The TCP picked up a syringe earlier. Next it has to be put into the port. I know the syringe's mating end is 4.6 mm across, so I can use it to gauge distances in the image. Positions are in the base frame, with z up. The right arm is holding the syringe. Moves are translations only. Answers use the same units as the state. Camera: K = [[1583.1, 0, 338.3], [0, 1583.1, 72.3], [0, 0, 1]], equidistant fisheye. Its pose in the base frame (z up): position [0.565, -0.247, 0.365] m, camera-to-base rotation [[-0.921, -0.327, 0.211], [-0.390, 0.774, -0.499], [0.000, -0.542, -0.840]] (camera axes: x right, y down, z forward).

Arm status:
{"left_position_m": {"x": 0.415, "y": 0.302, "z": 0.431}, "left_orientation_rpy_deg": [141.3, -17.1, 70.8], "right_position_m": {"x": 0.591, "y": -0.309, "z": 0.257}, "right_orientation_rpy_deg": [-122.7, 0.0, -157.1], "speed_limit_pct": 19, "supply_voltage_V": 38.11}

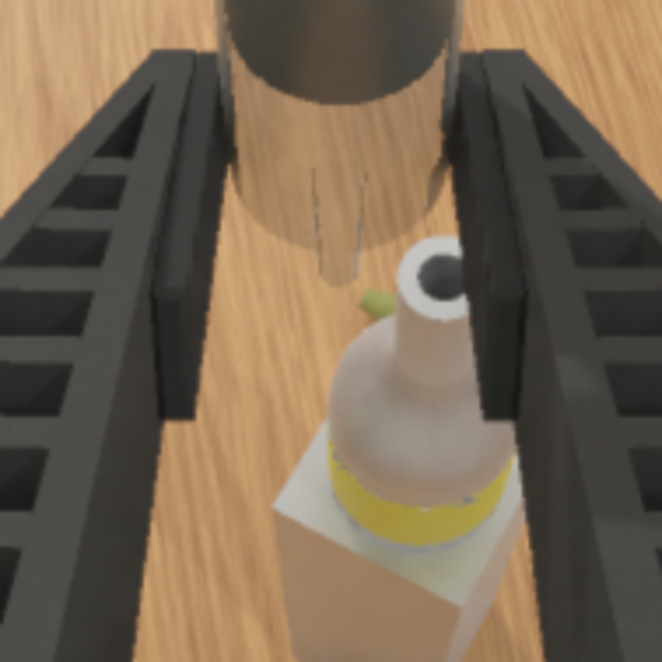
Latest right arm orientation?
[-122.7, 0.0, -157.1]
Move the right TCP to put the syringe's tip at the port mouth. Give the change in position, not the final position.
{"x": -0.008, "y": -0.007, "z": -0.009}
